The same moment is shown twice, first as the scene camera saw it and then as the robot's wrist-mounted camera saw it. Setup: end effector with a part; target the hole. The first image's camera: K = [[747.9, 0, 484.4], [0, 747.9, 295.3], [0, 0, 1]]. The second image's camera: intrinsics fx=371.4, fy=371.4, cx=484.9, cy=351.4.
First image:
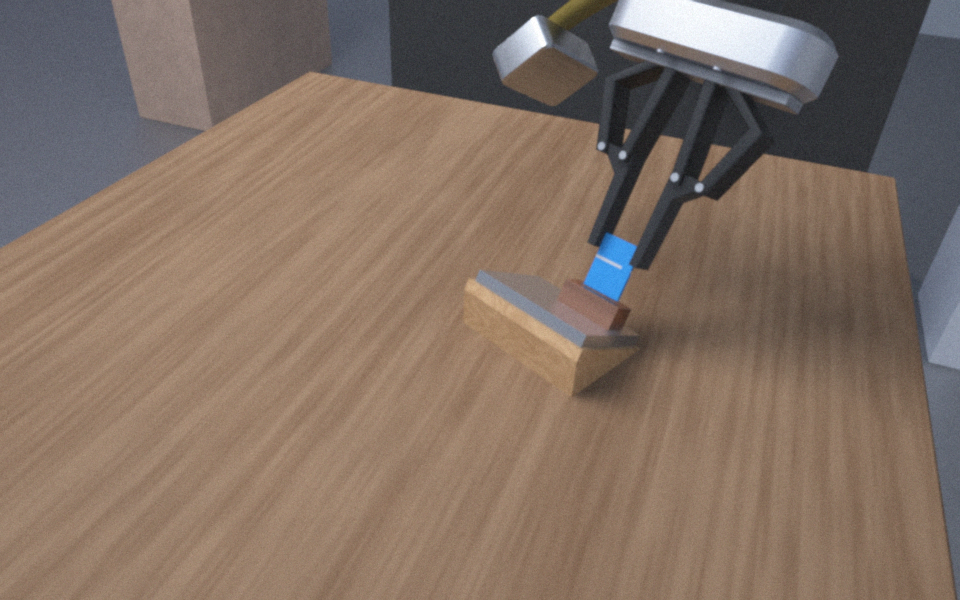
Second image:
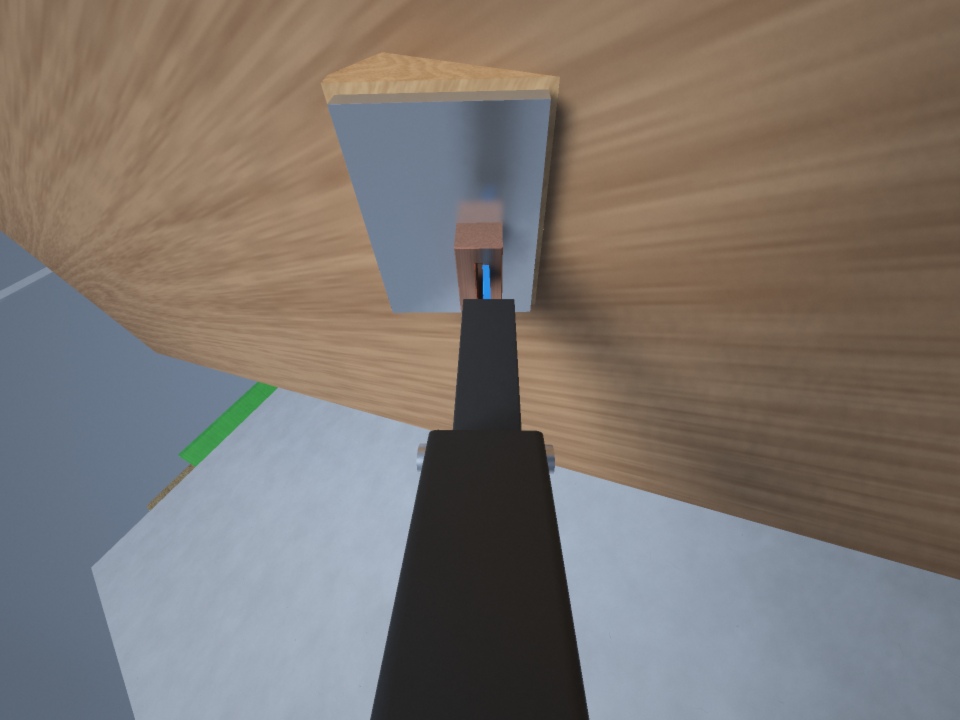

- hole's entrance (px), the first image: (598, 293)
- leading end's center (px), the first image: (600, 292)
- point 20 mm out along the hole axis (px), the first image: (613, 261)
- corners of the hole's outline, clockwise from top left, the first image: (581, 283), (583, 284), (617, 303), (614, 303)
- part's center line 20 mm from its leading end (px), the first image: (615, 260)
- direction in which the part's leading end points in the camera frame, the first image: [-0.38, 0.90, 0.20]
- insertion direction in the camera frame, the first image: [-0.37, 0.89, 0.25]
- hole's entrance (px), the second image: (480, 291)
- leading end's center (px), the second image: (486, 292)
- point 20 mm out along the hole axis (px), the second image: (479, 334)
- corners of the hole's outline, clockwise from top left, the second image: (475, 264), (482, 264), (484, 315), (478, 315)
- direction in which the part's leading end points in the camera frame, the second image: [-0.03, -0.77, 0.64]
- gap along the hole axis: 0.5 mm
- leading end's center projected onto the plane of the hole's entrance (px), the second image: (486, 291)
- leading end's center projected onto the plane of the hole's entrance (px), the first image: (600, 293)

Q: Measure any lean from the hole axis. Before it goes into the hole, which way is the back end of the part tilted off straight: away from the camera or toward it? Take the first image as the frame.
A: The back end is tilted 3° away from the camera.

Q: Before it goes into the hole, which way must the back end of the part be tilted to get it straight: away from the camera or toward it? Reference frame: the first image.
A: The back end must be tilted 3° toward the camera.

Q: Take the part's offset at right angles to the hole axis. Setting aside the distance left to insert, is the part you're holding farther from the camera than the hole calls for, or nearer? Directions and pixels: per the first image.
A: Farther

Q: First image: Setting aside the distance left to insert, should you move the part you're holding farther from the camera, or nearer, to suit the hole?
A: Nearer

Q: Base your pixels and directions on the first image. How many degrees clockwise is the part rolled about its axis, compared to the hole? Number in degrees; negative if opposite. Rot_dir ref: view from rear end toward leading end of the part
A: 1

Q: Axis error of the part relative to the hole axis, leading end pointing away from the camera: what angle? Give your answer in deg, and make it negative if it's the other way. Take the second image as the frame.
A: 2

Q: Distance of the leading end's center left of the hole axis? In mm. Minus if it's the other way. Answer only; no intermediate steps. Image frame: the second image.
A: -2.0

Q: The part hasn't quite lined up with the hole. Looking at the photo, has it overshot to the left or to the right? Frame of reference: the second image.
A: It has overshot to the right.
